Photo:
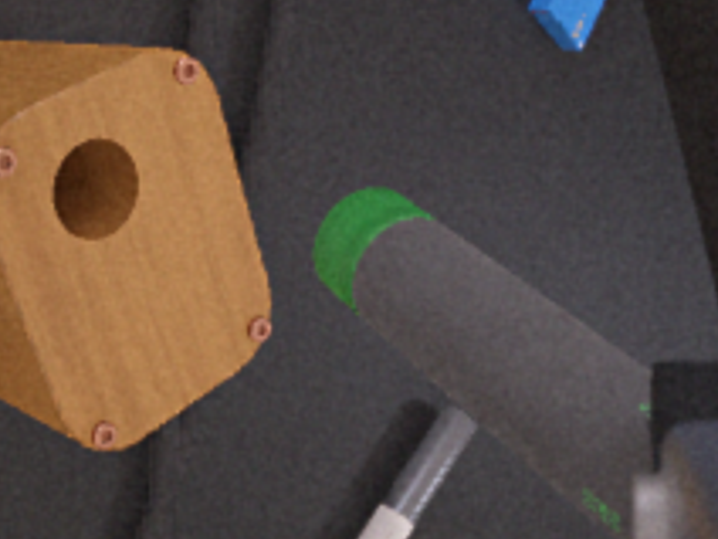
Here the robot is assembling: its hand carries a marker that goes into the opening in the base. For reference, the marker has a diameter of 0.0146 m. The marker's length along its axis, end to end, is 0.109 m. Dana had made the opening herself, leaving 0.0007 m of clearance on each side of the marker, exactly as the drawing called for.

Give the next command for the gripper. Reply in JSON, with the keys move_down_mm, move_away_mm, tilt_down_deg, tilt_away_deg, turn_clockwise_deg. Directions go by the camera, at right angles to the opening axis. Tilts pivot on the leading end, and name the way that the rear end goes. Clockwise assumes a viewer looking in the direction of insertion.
{"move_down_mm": 1.6, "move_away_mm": -5.2, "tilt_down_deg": -15, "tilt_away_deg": 10, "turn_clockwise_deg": 0}
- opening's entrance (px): (96, 189)
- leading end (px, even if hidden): (362, 239)
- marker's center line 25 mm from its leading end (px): (471, 326)
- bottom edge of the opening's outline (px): (85, 239)
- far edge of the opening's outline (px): (137, 198)
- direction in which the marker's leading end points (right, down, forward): [-0.61, -0.45, 0.66]
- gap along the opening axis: 54.6 mm
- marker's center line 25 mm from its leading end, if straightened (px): (517, 275)
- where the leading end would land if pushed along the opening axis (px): (125, 185)
